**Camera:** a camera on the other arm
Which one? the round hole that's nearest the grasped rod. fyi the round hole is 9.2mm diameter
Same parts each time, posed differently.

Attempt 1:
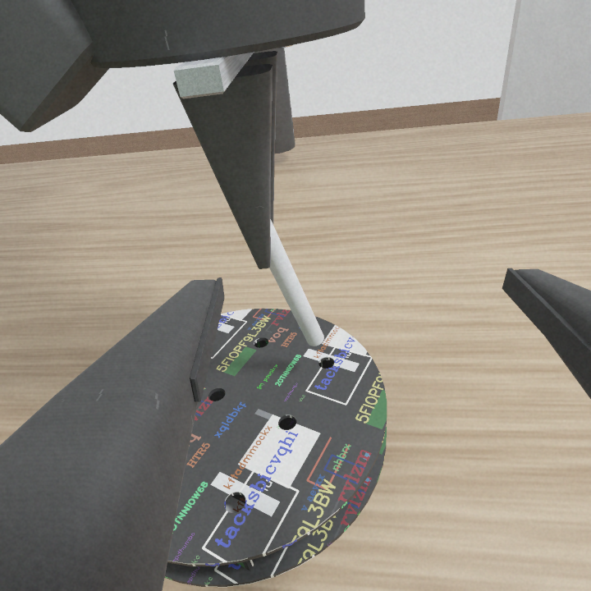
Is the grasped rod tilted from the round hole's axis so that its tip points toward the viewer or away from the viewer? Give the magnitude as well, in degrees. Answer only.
11 deg away

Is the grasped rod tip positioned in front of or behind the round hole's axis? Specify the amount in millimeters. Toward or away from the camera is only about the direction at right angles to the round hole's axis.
11.2 mm in front
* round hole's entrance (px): (326, 362)

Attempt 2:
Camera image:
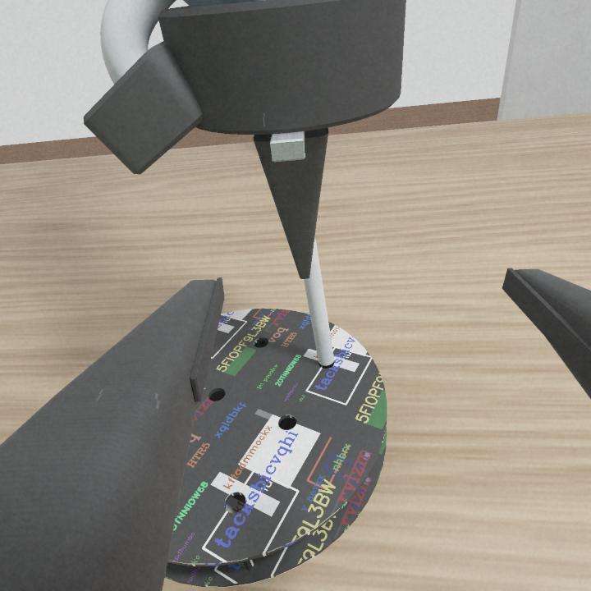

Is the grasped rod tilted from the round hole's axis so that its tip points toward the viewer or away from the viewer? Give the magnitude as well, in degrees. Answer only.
1 deg toward

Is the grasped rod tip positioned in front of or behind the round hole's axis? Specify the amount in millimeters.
0.2 mm in front
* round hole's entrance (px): (326, 362)

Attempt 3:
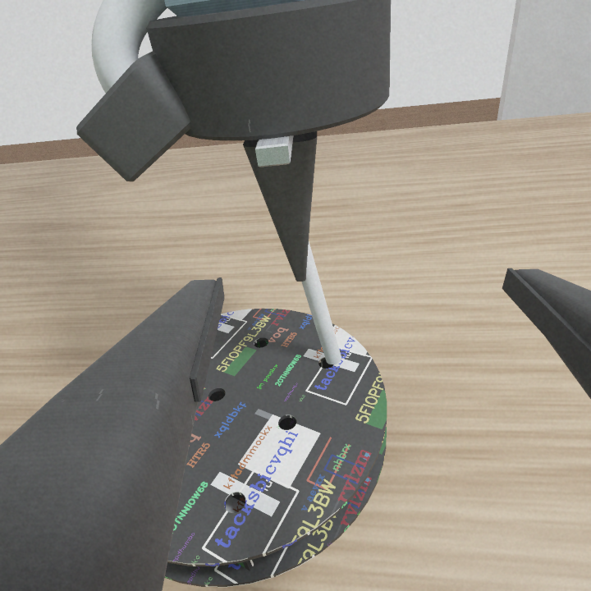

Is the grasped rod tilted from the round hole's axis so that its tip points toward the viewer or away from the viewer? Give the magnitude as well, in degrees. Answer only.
0 deg

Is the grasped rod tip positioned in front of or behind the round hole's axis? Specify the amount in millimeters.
0.8 mm behind
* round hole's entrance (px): (326, 362)

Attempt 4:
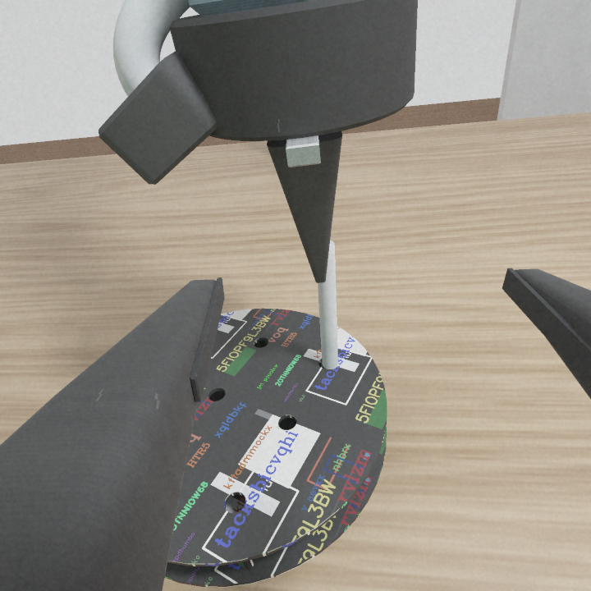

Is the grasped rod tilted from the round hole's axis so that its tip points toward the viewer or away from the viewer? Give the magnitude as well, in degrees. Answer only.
0 deg

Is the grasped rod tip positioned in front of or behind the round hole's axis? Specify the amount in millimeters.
1.5 mm in front
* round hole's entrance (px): (326, 362)

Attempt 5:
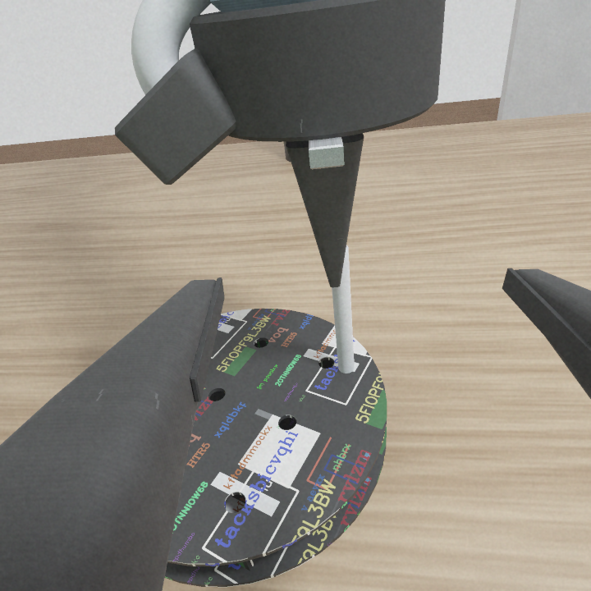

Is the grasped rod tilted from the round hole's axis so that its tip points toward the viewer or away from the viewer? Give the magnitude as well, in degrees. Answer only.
1 deg away

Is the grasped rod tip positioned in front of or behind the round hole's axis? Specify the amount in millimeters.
5.0 mm in front
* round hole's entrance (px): (326, 362)

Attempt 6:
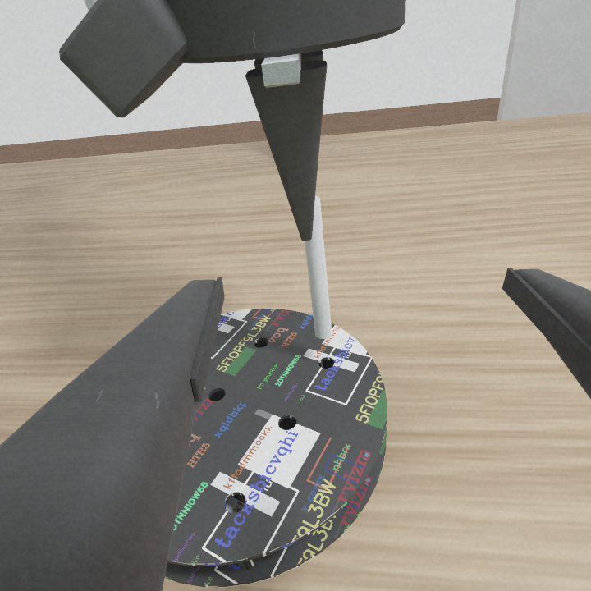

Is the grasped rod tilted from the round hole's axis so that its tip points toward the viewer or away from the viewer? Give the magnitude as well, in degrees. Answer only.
0 deg

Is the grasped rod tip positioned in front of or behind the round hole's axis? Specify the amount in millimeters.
0.0 mm
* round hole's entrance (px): (326, 362)

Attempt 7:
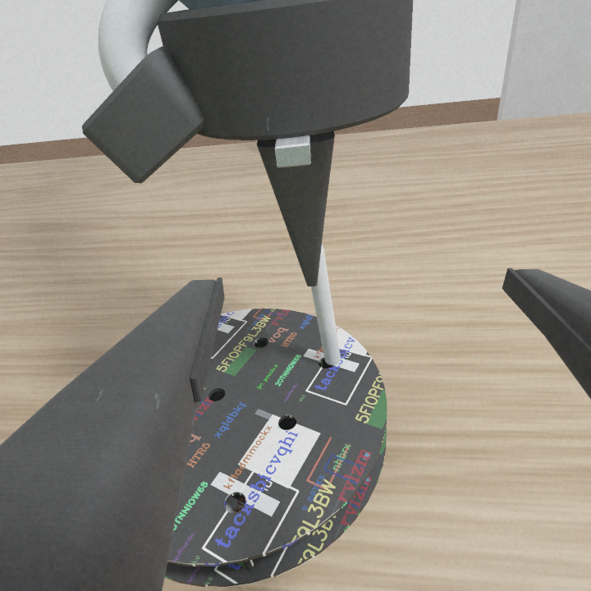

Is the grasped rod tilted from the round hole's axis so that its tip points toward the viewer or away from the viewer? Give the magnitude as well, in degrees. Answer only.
5 deg away

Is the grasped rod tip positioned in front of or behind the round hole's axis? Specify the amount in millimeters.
0.1 mm behind
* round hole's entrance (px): (326, 362)

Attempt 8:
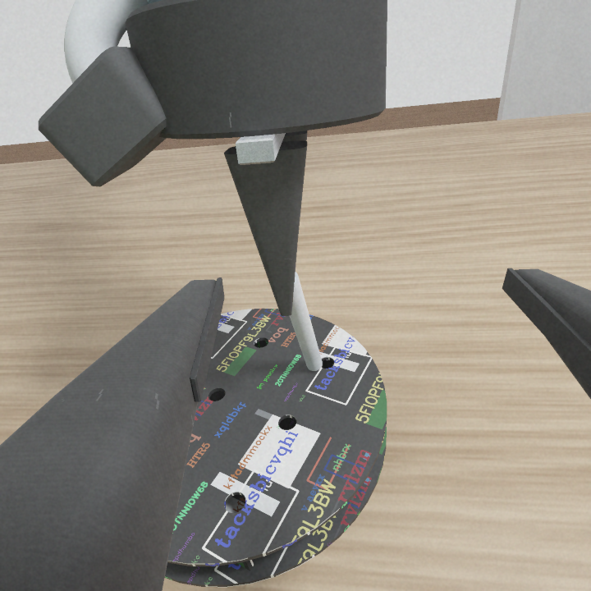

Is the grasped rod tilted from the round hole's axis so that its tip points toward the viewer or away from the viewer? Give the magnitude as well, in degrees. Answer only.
17 deg away

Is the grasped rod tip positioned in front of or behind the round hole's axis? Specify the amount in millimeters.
3.3 mm in front
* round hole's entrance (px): (326, 362)
